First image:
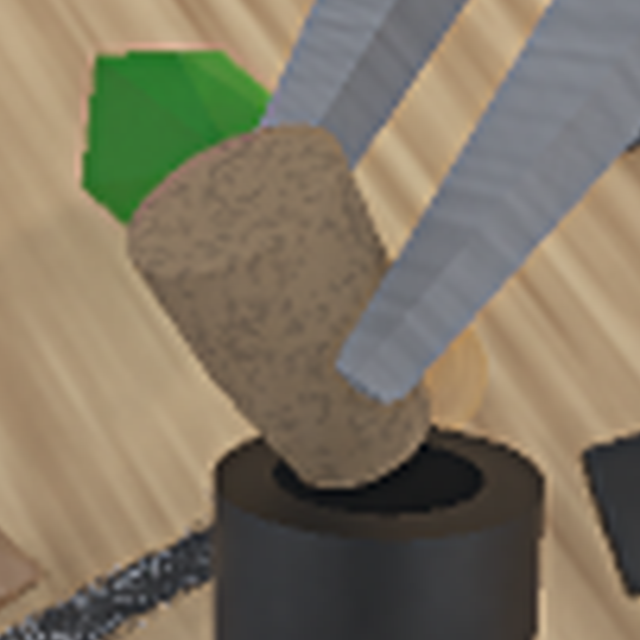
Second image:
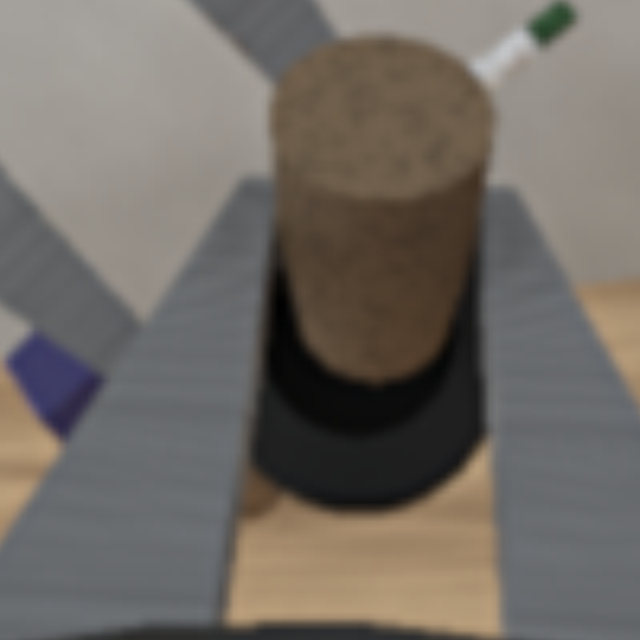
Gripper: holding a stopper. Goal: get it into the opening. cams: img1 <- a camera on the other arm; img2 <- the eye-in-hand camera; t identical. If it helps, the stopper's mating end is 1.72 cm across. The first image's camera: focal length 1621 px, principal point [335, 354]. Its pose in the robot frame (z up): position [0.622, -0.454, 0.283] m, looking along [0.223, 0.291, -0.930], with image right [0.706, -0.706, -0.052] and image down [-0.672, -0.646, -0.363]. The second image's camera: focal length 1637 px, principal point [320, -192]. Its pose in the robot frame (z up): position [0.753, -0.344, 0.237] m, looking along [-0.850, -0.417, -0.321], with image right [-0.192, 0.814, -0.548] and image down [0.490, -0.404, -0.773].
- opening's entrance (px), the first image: [379, 474]
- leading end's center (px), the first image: [360, 432]
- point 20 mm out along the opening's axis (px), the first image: [386, 245]
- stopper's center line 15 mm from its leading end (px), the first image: [289, 301]
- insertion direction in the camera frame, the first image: [-0.02, 0.96, 0.28]
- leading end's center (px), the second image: [373, 317]
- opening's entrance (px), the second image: [356, 331]
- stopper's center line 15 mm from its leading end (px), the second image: [378, 203]
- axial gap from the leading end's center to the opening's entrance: 4 mm
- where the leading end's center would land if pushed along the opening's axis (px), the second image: [373, 321]
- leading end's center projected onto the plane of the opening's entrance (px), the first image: [359, 471]
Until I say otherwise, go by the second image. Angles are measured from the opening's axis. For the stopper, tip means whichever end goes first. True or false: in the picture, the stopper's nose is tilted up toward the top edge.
False
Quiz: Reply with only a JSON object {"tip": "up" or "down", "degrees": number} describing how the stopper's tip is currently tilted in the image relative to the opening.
{"tip": "down", "degrees": 32}
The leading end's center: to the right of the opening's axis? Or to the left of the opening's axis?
right
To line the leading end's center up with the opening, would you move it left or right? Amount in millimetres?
left, 2 mm
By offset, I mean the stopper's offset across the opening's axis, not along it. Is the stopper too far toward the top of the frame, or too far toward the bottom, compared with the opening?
Too far toward the top
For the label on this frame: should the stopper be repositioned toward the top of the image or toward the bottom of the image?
Bottom
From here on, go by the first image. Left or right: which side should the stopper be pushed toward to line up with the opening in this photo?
right
